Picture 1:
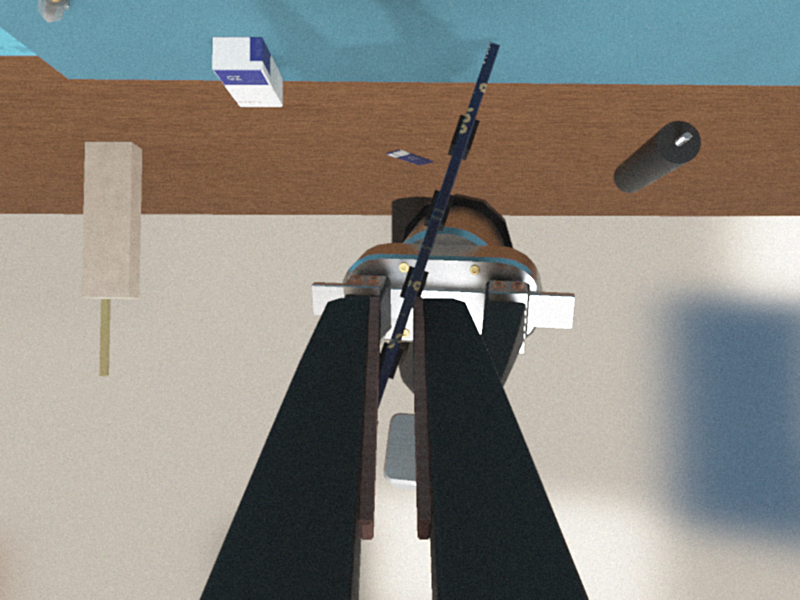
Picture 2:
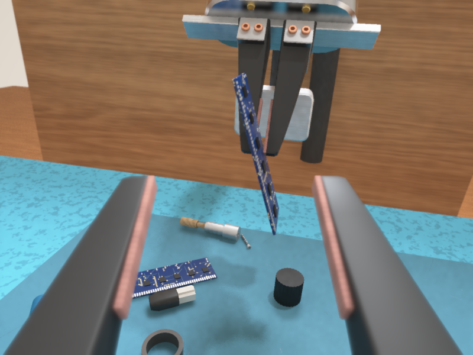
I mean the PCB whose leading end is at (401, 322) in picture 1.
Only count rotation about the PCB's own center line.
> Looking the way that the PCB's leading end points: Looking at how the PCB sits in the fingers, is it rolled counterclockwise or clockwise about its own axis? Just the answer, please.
clockwise

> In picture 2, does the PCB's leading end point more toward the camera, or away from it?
toward

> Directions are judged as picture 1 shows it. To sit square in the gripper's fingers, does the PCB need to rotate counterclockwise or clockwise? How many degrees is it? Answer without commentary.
counterclockwise, 19°
